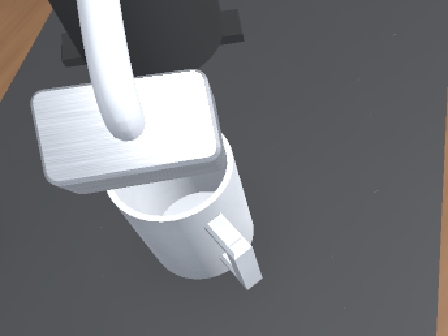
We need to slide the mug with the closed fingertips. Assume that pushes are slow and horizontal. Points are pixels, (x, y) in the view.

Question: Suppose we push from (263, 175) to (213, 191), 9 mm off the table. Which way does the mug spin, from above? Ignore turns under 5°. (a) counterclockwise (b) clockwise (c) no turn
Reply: a
